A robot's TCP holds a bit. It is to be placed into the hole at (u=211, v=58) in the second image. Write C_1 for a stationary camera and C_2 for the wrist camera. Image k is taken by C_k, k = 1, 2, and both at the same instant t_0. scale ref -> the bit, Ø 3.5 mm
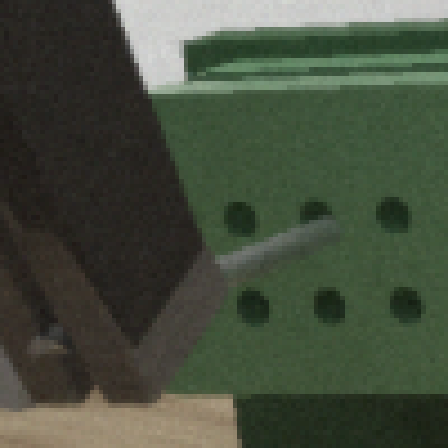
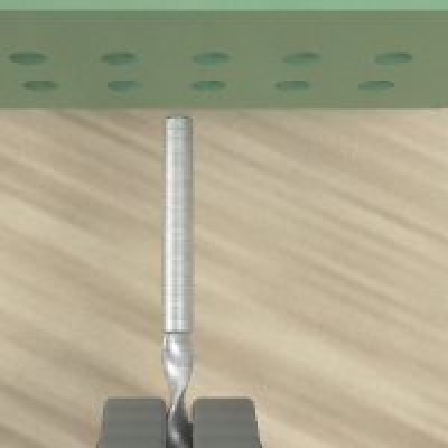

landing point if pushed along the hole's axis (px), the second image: (177, 59)
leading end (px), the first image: (330, 231)
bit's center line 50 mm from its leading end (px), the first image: (64, 337)
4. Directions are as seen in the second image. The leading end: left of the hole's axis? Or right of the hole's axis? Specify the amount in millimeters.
left, 4 mm
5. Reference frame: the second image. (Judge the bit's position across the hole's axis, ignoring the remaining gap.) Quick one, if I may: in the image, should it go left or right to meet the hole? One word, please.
right
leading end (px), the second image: (177, 118)
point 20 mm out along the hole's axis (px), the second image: (212, 229)
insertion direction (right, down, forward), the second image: [0.00, -0.97, 0.25]
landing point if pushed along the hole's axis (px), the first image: (365, 217)
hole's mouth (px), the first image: (393, 215)
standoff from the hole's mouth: 7 mm
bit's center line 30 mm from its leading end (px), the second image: (177, 389)
